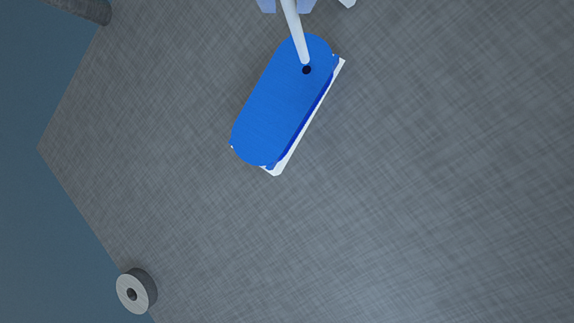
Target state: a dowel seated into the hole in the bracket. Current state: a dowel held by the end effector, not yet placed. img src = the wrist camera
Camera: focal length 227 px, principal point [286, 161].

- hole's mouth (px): [306, 69]
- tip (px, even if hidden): [305, 60]
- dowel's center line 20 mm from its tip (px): [299, 41]
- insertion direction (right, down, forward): [0.23, 0.00, 0.97]
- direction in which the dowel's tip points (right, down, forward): [0.22, 0.04, 0.98]
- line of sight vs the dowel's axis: 27°
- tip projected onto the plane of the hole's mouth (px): [306, 64]
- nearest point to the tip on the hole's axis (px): [305, 65]

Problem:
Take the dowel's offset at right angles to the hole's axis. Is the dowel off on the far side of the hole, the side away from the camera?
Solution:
Yes

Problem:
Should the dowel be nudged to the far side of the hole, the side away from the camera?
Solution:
No

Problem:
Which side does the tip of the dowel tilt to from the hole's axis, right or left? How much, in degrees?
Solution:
1° left

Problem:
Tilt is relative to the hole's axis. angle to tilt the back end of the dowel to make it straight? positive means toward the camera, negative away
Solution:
+2°
